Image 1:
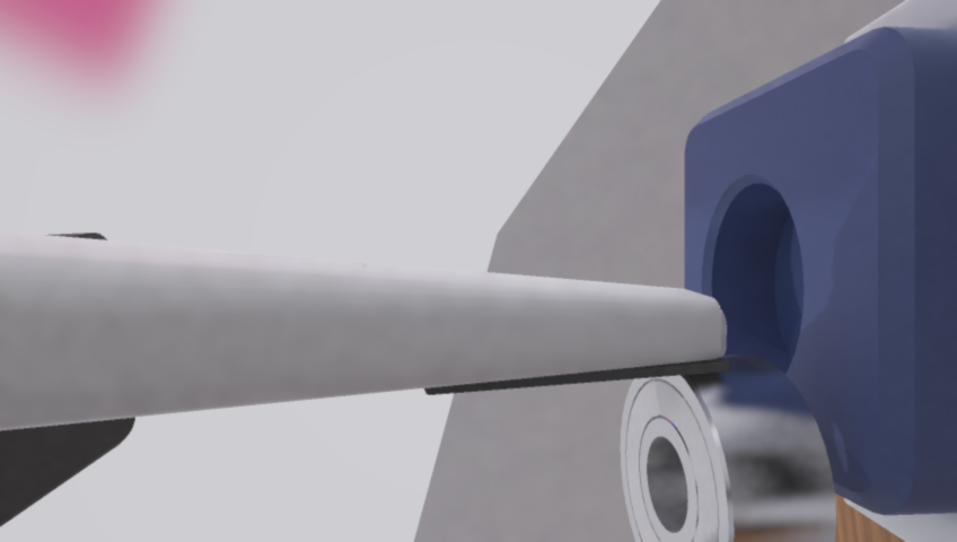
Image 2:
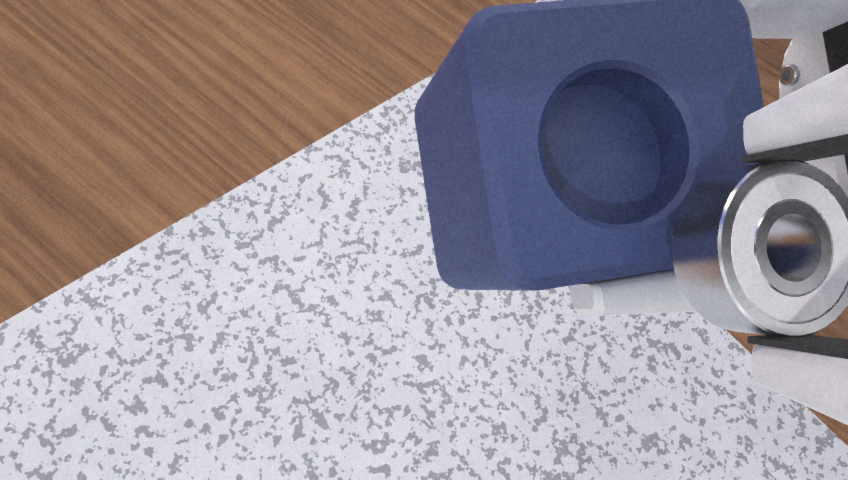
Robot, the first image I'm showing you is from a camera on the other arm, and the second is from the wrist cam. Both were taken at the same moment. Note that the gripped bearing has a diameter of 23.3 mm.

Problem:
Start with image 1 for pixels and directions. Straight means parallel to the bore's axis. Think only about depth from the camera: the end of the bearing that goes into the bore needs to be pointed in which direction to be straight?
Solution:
Toward the camera
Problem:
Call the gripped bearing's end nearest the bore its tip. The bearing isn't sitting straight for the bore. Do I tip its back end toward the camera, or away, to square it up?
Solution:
Away
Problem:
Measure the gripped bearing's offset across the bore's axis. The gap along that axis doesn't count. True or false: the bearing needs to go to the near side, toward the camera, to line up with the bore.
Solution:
False
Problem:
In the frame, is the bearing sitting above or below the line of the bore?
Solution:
Below
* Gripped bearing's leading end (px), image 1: [757, 475]
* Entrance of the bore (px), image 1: [745, 286]
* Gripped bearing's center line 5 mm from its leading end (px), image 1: [710, 479]
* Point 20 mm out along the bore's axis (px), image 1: [574, 287]
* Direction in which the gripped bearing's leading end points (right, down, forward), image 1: [0.98, -0.03, 0.20]
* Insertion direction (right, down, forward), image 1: [0.99, 0.00, 0.11]
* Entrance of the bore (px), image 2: [620, 144]
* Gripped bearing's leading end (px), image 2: [741, 250]
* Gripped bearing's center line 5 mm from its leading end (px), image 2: [768, 248]
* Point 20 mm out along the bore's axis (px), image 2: [697, 110]
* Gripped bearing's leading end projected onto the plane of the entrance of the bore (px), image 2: [720, 251]
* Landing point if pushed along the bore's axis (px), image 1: [806, 473]
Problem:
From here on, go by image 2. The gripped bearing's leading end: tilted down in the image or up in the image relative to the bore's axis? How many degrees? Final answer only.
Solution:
2.4 degrees up
